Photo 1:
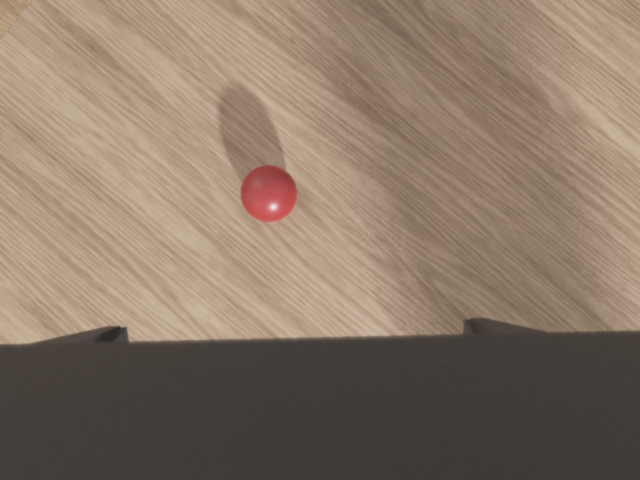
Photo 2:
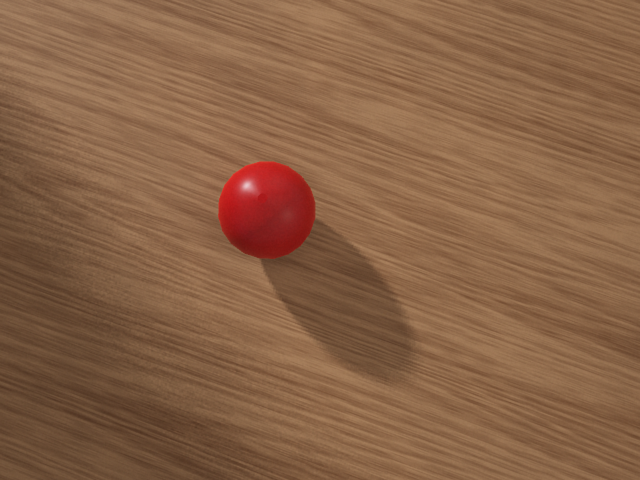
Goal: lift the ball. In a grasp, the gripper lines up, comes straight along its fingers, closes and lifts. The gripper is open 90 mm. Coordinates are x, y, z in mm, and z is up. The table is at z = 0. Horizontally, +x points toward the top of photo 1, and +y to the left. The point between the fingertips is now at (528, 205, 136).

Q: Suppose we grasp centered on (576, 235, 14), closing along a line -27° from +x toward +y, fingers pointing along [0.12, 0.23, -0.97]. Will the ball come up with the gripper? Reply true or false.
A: true
